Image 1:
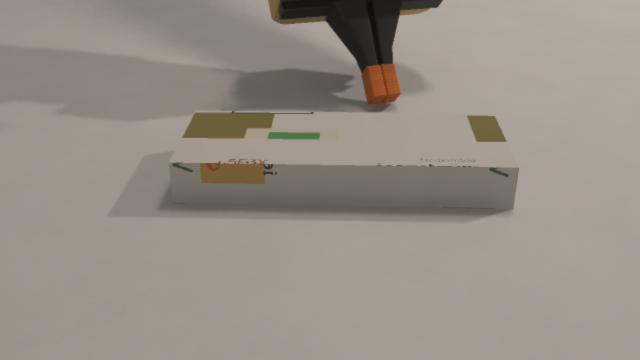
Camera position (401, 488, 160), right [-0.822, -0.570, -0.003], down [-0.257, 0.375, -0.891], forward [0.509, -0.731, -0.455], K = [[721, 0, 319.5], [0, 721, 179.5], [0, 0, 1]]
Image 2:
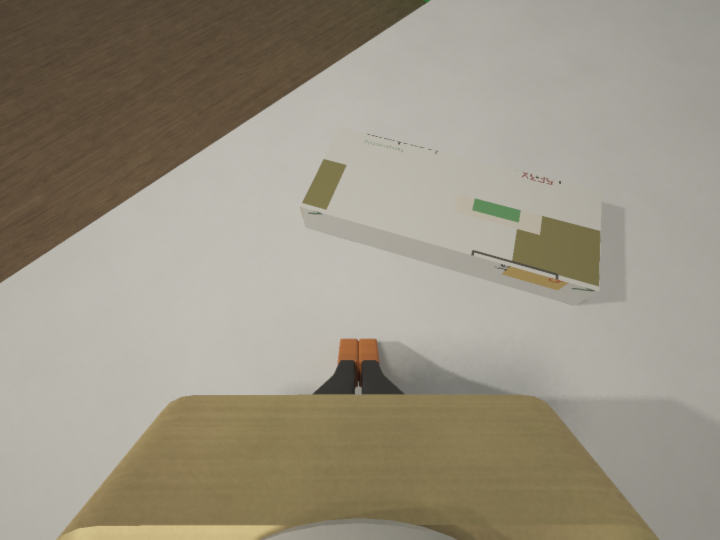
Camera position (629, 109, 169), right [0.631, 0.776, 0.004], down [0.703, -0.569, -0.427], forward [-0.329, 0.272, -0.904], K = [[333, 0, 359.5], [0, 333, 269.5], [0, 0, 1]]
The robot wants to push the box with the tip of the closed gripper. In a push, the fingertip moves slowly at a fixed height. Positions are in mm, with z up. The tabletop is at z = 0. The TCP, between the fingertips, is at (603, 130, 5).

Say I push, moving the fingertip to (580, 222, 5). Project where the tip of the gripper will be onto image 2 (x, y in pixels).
(456, 219)

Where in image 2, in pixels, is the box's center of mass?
(448, 210)

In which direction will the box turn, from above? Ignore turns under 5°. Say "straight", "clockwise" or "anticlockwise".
anticlockwise

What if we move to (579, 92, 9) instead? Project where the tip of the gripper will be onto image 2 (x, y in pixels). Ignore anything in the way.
(264, 361)
